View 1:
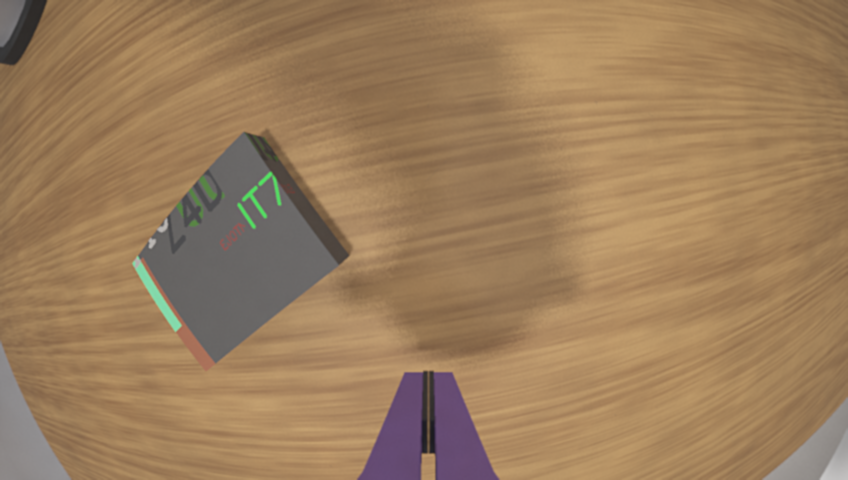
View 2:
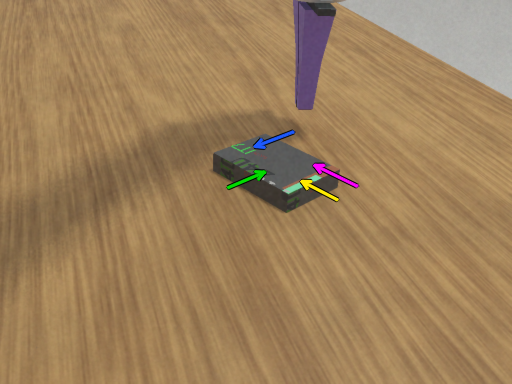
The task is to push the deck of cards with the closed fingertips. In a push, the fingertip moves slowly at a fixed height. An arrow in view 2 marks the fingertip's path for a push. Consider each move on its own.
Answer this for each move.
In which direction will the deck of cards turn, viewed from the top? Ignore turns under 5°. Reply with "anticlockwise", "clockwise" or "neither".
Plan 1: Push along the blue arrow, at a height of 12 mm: anticlockwise
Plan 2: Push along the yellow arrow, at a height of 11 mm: neither
